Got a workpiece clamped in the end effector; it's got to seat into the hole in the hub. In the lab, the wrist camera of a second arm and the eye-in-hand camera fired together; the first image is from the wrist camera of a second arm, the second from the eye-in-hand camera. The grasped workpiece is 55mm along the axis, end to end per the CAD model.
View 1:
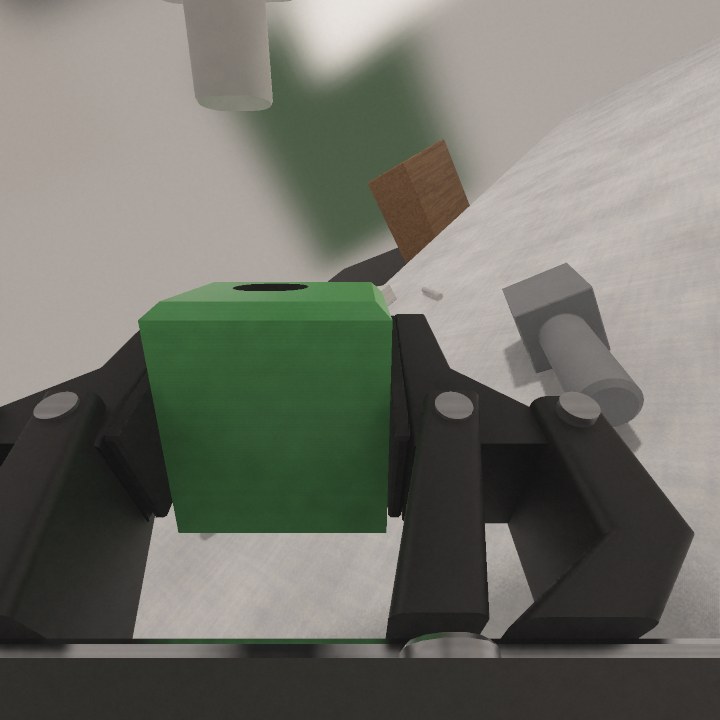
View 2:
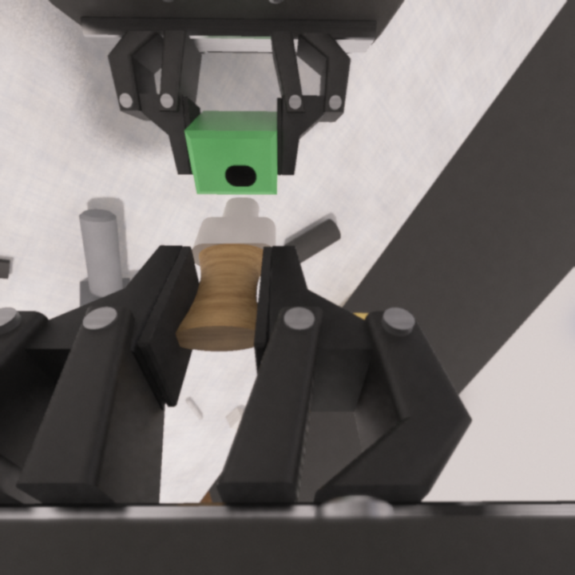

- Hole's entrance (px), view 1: x=271, y=287
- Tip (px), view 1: x=235, y=103
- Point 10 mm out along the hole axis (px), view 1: x=266, y=224
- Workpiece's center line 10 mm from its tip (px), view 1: x=226, y=20
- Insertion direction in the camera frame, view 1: [0.00, 0.95, 0.32]
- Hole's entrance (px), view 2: x=240, y=176
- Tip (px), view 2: x=242, y=207
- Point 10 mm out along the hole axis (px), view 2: x=237, y=186
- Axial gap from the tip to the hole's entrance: 26.8 mm
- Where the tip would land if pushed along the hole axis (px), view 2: x=249, y=176
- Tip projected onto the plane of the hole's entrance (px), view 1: x=251, y=286
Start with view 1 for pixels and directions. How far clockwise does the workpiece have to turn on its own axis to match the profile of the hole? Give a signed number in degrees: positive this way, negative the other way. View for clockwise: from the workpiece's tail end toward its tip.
0.0
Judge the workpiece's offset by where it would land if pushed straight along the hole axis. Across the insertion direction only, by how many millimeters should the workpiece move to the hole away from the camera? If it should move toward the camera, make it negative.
-1.0 mm
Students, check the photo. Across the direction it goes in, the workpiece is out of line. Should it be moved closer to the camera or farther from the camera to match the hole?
Closer
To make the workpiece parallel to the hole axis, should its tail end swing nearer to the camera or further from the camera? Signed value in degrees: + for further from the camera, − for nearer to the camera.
-1.2
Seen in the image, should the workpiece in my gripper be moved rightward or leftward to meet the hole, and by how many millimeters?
Rightward, 3.2 mm
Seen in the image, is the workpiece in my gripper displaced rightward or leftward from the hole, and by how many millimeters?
Leftward, 3.2 mm
